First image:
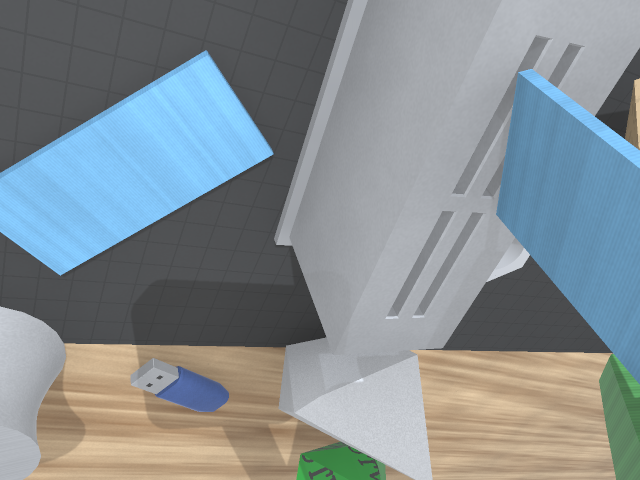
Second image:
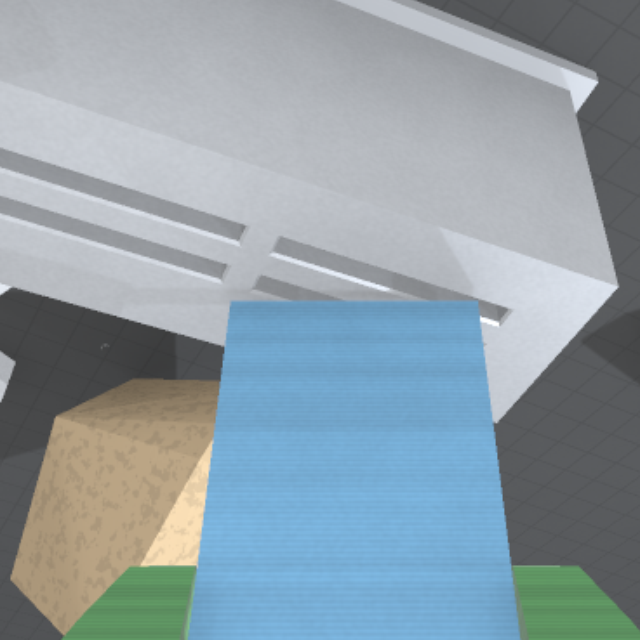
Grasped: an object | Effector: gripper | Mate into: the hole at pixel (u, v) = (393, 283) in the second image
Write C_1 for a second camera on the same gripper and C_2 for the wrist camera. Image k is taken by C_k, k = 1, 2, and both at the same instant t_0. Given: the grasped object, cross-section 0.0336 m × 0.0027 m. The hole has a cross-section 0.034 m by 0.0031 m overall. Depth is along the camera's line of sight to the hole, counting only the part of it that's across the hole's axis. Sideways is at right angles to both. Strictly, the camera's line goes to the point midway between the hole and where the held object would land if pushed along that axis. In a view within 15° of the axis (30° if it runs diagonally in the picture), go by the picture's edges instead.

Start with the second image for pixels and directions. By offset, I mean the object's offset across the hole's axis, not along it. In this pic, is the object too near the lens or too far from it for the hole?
Too far
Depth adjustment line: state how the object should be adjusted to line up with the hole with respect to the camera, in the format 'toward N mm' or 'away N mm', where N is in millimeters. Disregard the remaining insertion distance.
toward 3 mm
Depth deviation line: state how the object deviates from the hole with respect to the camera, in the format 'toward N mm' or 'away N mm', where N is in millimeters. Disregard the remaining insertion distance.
away 3 mm
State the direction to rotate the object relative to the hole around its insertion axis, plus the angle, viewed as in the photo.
clockwise, 23°
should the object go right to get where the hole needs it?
yes
